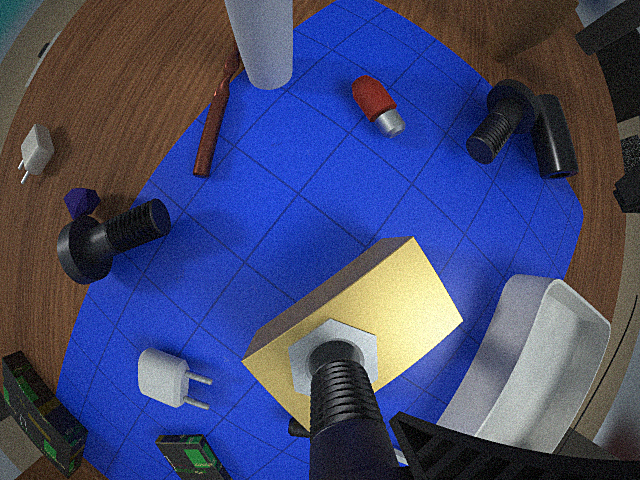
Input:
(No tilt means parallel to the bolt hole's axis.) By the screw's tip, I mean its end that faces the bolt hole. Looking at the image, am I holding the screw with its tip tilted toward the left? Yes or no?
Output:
No
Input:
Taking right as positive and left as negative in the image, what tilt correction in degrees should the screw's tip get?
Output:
-4°
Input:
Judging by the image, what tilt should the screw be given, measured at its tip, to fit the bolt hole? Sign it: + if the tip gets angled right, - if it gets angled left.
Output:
-4°
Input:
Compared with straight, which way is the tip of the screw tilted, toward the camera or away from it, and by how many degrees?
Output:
Toward the camera, 3°
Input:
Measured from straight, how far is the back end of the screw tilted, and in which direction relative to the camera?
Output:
3°, away from the camera
